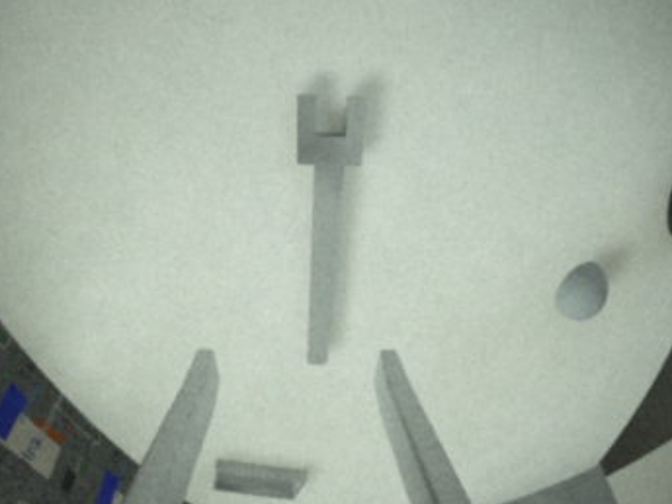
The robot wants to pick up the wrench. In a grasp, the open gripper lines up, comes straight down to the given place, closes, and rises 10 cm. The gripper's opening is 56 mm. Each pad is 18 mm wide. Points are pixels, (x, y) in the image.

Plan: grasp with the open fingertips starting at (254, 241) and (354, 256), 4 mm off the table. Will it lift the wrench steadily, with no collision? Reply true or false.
true
